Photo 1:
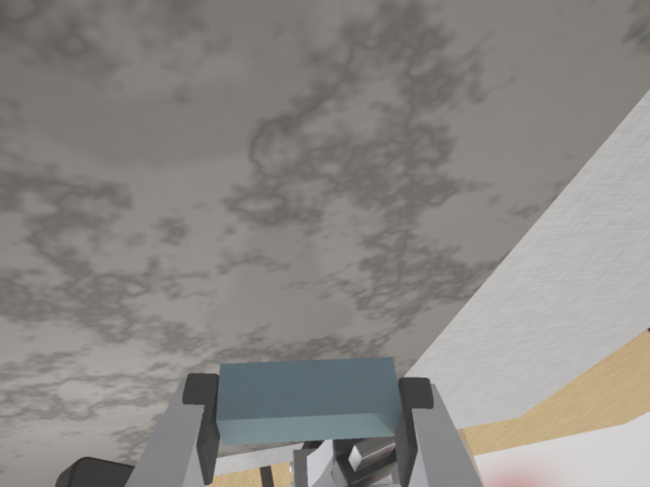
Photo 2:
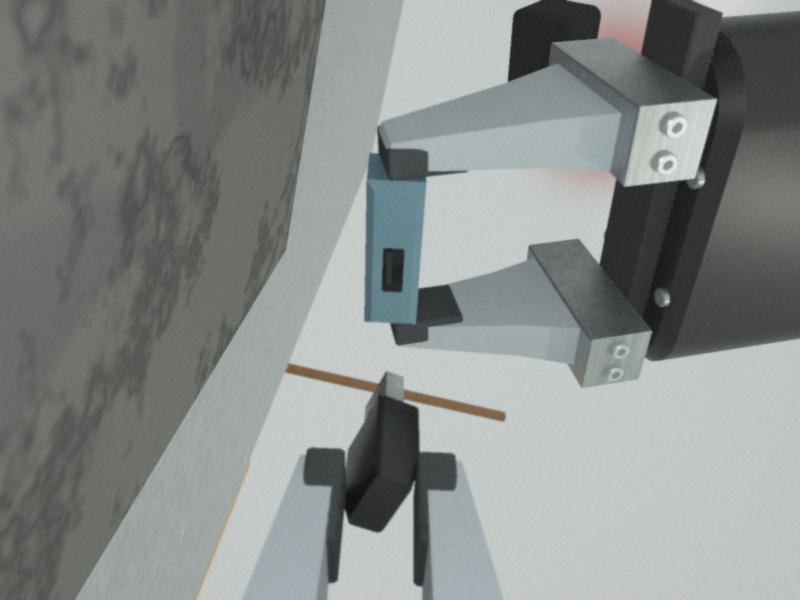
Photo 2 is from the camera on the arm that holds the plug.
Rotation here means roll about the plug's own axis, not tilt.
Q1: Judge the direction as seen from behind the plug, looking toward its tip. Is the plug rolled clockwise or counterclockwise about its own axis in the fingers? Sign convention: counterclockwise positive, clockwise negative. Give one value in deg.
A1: -22
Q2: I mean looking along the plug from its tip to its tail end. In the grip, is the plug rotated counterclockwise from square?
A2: Yes
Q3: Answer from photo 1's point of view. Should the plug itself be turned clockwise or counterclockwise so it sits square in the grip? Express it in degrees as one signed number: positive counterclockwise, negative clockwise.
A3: -22
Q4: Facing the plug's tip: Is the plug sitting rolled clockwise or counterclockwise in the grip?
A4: Counterclockwise
